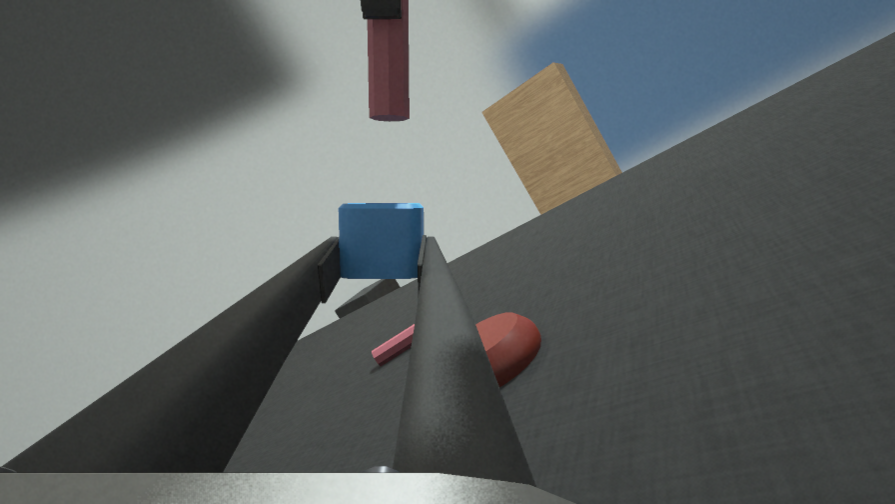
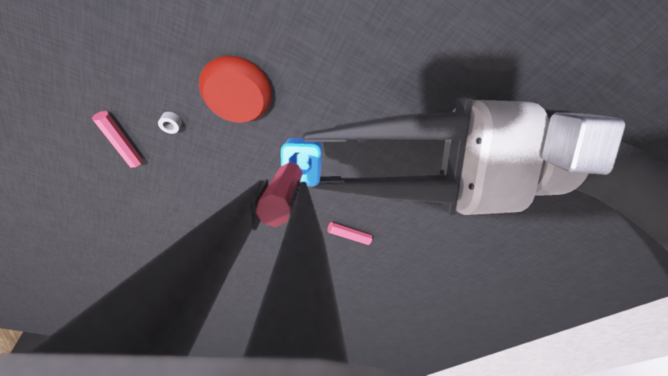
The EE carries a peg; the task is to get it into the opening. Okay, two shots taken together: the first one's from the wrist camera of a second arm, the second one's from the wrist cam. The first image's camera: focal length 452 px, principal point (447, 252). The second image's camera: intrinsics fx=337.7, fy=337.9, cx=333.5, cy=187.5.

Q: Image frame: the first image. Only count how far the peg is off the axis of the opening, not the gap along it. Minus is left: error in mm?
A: 1 mm
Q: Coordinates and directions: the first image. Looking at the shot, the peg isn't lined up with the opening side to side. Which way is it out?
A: Right
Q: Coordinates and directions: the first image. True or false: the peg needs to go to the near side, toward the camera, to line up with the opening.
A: True
